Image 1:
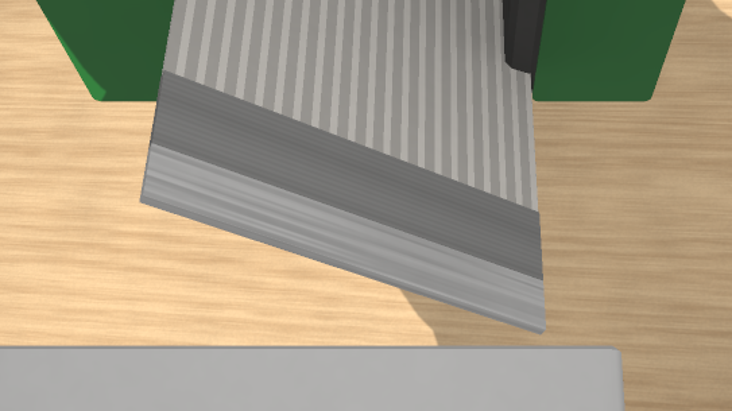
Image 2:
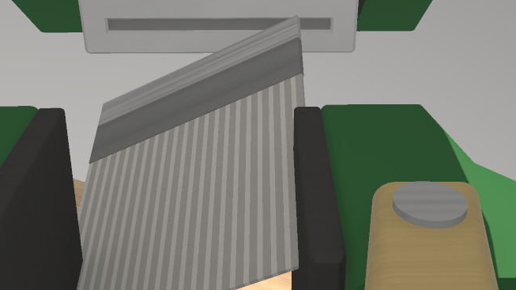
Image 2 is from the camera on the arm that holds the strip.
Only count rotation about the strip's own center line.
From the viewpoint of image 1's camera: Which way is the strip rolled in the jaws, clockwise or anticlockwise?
clockwise
